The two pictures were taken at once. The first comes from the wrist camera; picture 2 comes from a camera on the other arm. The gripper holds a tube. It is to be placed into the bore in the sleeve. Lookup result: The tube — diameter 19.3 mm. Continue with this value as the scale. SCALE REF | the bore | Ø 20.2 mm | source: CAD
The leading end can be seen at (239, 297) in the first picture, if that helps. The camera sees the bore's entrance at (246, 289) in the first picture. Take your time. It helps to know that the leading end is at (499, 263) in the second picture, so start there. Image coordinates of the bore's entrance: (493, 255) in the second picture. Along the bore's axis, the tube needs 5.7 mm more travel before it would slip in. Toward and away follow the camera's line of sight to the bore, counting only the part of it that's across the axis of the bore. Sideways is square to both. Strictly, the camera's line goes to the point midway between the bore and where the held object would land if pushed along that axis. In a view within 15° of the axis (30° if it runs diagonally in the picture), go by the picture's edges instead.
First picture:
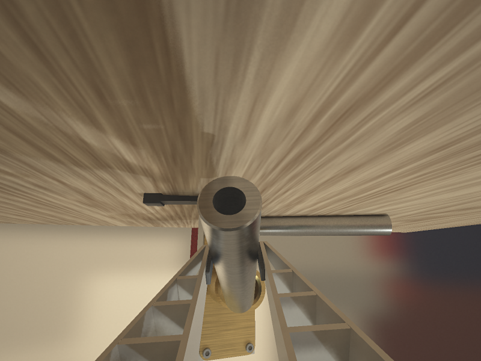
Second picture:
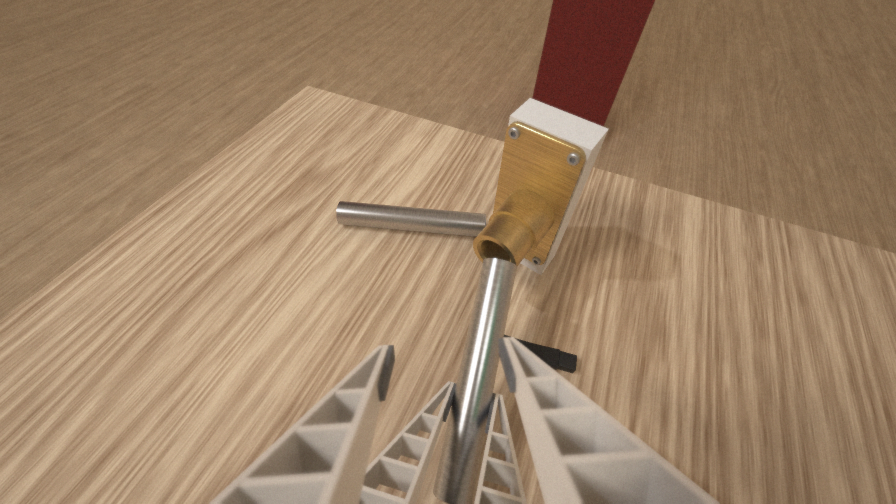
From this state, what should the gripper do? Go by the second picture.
Swing the tube's back end 26 degrees left and 16 degrees to the near side, pivoting on its leading end. Shift the tube 5.8 mm left and 5.9 mm to the far side. Then slide it straight in.
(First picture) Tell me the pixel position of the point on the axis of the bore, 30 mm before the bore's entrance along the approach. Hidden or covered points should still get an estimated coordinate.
(265, 295)
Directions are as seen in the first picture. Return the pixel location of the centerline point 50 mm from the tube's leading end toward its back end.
(237, 273)
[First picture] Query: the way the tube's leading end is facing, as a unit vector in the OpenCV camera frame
[0.02, 0.60, 0.80]
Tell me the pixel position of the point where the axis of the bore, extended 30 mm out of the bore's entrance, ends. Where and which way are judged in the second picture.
(464, 290)
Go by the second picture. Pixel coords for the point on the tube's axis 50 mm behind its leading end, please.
(481, 353)
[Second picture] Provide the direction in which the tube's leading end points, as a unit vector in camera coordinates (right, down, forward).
[0.23, -0.94, 0.26]
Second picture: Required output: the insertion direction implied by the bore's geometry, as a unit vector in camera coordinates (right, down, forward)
[0.58, -0.64, 0.49]
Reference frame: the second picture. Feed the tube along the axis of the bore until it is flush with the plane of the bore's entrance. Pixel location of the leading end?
(505, 257)
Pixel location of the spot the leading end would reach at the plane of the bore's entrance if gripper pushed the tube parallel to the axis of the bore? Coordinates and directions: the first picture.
(236, 296)
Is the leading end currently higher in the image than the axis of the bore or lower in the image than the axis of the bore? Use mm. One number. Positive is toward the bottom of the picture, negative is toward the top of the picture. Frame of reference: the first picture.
6.3
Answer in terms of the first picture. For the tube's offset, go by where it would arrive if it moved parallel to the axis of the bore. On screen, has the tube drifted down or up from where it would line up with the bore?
Down
